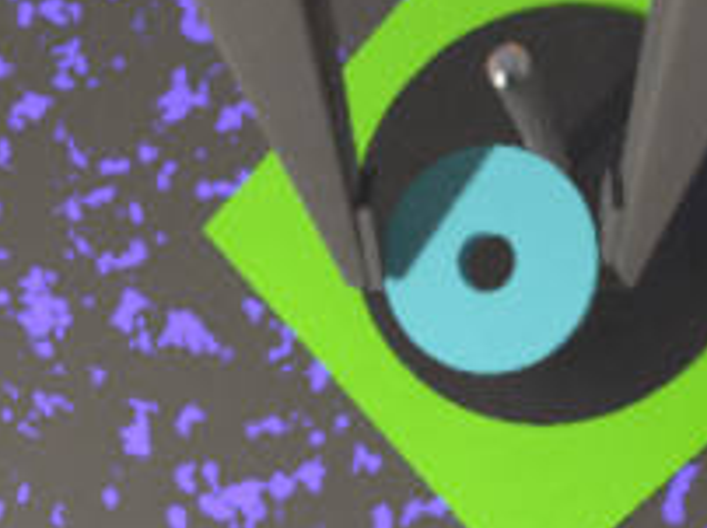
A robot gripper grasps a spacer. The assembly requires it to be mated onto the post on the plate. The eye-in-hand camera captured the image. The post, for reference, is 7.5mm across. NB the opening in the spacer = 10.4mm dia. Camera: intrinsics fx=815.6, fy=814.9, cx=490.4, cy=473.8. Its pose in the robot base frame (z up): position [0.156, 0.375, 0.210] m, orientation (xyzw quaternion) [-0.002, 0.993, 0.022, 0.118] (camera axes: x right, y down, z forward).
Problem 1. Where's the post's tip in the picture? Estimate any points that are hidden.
(506, 61)

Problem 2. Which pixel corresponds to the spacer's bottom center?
(494, 264)

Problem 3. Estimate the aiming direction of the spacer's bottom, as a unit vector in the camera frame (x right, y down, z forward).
[0.26, -0.16, 0.95]

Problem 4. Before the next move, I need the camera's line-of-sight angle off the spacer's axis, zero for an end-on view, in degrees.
15 degrees

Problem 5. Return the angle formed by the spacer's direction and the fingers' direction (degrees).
40 degrees

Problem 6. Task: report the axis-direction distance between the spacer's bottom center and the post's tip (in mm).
3.8 mm

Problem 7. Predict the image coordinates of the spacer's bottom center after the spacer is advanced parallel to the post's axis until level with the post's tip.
(499, 268)

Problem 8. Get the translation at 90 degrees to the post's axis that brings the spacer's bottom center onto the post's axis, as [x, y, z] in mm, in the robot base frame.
[-1.4, -36.4, 0.0]

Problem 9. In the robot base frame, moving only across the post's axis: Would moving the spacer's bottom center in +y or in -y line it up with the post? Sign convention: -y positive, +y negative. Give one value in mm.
36.4

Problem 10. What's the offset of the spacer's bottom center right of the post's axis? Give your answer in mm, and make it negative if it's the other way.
-1.3

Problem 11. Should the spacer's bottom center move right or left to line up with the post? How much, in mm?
right, 1.3 mm

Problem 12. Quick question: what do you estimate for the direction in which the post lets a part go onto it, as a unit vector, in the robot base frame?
[0.00, 0.00, -1.00]

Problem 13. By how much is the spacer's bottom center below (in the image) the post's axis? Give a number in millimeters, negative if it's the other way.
36.4

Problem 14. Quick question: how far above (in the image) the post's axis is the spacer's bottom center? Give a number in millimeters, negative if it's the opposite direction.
-36.4

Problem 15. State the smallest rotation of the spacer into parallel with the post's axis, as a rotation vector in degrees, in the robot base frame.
[6, -1, 0]

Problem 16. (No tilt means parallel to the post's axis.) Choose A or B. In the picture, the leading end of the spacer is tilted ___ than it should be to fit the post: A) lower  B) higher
B

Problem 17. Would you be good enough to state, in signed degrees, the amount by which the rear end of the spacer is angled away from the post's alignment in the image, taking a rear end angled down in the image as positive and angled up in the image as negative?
+6°
